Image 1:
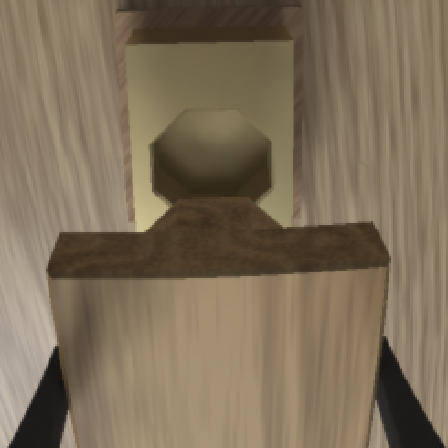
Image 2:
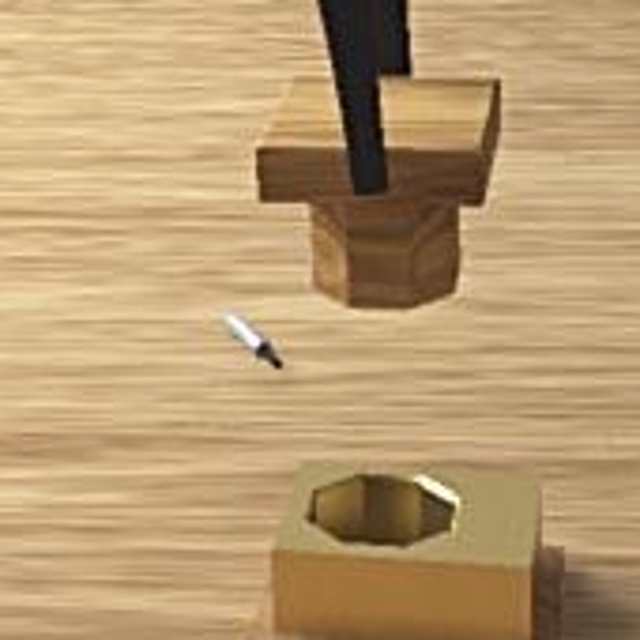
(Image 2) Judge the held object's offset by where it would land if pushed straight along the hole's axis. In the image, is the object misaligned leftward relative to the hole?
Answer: No
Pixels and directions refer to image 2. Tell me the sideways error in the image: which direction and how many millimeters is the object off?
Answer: Right, 2.0 mm
